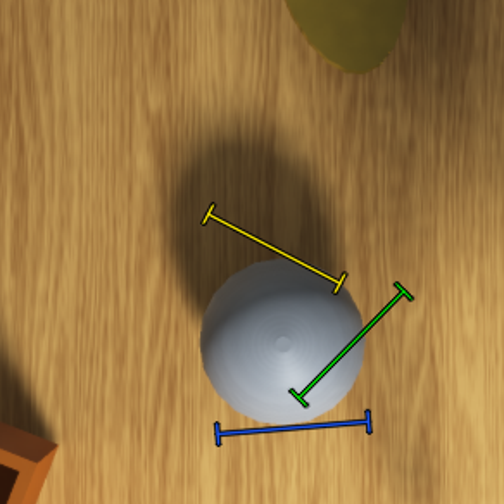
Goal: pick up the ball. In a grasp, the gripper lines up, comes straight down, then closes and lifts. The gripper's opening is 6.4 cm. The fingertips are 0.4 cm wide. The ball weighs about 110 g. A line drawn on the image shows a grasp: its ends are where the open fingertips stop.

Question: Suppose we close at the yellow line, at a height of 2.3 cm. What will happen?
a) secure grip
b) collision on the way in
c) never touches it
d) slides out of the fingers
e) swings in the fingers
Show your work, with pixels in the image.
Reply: Open fingertips: (208, 214) and (339, 283)
Way in: a finger hits the ball at (340, 292).
Answer: b
